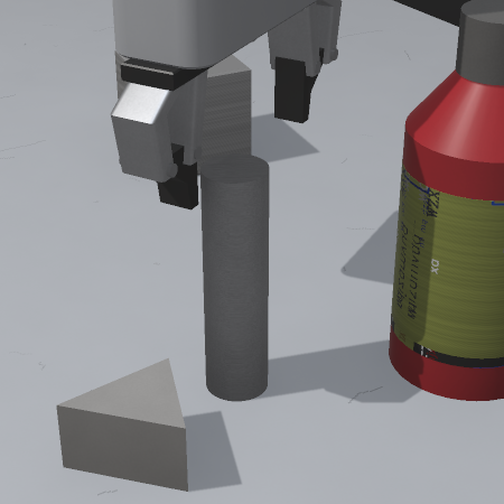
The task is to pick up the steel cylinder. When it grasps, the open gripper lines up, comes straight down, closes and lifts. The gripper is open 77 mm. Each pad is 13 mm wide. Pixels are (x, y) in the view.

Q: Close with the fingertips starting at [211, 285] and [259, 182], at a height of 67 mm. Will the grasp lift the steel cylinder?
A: Yes.
